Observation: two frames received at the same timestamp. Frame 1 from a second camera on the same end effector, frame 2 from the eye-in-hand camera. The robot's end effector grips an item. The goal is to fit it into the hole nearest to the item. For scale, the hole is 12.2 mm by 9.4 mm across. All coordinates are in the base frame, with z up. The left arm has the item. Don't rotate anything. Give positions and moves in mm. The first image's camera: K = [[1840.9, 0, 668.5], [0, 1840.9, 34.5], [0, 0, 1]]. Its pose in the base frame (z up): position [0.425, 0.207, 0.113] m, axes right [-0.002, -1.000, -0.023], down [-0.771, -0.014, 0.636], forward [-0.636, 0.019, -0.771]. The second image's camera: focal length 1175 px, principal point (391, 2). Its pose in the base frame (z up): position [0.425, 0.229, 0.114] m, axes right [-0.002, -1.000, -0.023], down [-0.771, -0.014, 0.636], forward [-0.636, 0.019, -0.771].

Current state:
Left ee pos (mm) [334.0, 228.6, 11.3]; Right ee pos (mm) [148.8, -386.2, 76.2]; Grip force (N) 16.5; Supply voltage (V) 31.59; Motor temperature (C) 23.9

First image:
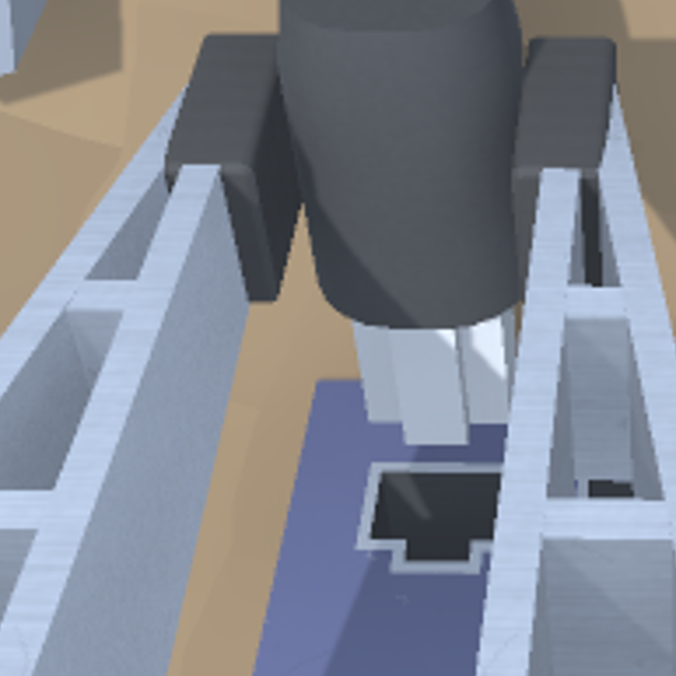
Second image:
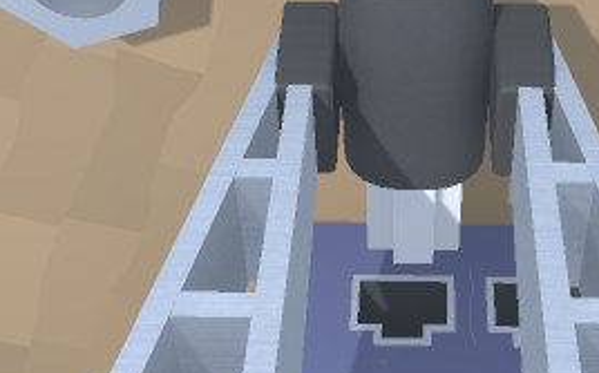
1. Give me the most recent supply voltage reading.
31.59 V
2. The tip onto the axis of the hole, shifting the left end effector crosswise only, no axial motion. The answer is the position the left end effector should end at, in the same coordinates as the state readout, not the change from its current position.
[334.0, 229.9, 11.2]
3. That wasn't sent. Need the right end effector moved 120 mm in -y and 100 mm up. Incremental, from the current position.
[0.0, -120.0, 100.0]
